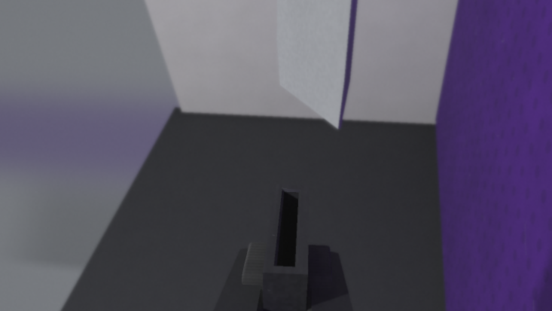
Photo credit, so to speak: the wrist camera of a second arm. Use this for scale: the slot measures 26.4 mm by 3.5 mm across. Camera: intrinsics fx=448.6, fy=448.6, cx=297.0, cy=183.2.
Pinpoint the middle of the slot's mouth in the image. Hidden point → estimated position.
[289, 223]

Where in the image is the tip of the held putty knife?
[307, 104]

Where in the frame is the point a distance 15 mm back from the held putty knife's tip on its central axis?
[311, 14]

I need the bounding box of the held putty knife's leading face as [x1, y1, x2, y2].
[280, 85, 339, 127]

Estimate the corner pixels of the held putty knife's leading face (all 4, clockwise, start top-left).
[280, 85], [283, 85], [339, 127], [336, 127]

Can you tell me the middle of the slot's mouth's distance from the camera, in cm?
9.7 cm

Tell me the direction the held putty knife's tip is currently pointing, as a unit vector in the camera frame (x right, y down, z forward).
[-0.03, 0.85, 0.52]

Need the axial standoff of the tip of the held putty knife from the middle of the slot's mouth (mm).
28.3 mm

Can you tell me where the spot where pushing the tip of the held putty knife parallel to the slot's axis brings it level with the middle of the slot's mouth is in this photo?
[301, 232]

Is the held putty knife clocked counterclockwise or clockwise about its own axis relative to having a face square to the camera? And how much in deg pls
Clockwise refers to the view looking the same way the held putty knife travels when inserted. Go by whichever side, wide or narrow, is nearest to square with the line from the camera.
Counterclockwise, 28 degrees

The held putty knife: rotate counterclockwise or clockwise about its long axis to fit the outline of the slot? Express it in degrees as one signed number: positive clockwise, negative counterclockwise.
28

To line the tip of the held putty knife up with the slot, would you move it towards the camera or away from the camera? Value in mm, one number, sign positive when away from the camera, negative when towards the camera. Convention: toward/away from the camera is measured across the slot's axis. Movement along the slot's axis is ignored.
3.2

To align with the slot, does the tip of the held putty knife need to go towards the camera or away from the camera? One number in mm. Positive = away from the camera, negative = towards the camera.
3.2
